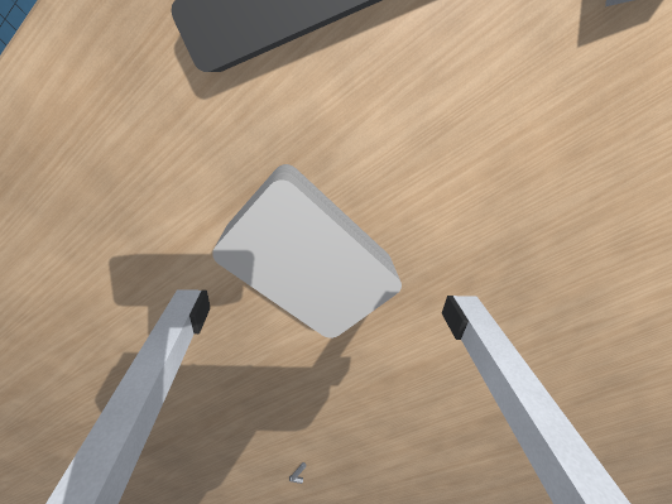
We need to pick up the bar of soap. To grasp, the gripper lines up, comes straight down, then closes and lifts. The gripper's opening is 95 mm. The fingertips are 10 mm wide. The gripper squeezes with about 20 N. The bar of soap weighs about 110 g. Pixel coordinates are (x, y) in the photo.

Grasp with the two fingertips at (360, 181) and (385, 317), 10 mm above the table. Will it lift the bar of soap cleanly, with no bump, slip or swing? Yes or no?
No
